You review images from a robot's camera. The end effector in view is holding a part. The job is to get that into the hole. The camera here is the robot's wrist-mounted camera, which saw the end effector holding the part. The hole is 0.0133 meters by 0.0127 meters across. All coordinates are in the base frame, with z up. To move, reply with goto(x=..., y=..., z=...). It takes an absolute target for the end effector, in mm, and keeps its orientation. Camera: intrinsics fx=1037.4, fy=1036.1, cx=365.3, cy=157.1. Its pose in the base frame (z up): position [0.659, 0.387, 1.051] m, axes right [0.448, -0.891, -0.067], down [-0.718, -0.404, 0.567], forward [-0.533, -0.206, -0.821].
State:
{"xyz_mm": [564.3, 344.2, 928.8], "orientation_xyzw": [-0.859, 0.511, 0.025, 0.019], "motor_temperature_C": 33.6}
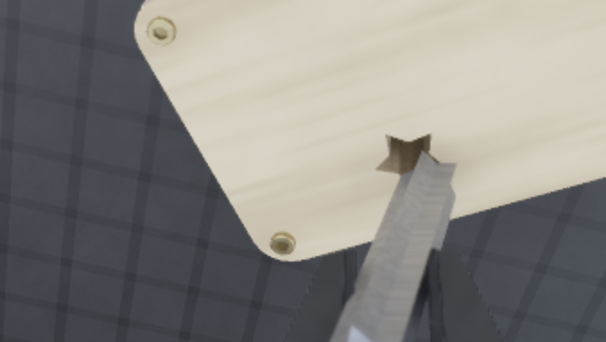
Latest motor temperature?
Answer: 33.6 C

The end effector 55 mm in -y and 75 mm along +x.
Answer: goto(x=639.3, y=289.2, z=928.8)

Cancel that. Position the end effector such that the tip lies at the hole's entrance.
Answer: goto(x=565.0, y=349.1, z=927.3)
